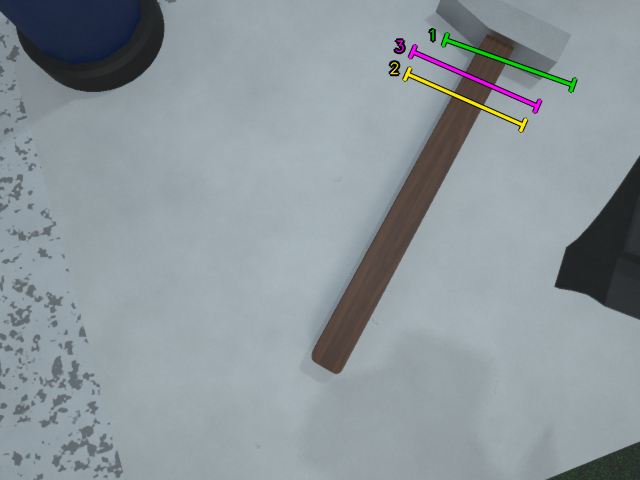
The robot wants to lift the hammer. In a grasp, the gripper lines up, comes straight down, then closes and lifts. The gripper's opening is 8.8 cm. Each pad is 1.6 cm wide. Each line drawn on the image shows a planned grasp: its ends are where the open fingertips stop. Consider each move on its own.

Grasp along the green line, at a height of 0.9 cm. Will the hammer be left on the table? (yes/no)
no

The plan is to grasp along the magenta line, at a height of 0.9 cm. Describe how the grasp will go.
It's held firmly, and lifts cleanly.
